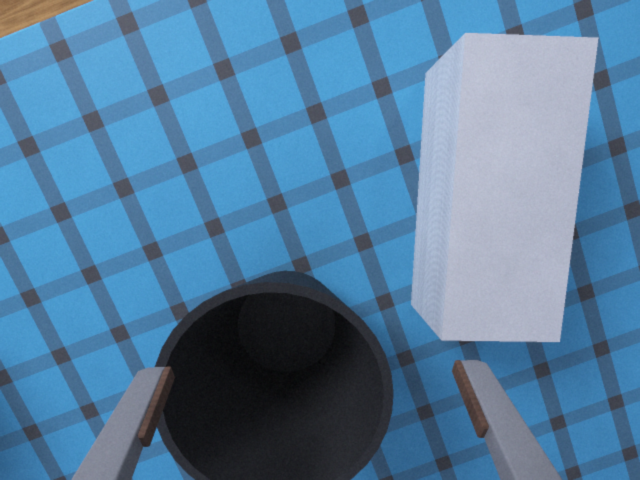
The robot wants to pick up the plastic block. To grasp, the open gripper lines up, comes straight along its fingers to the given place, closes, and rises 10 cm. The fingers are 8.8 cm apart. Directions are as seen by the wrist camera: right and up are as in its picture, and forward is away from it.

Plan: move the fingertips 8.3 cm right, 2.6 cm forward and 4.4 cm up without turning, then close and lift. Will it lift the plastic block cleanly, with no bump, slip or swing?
No

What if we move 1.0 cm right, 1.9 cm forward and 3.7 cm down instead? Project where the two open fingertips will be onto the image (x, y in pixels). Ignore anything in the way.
(221, 452) and (459, 445)
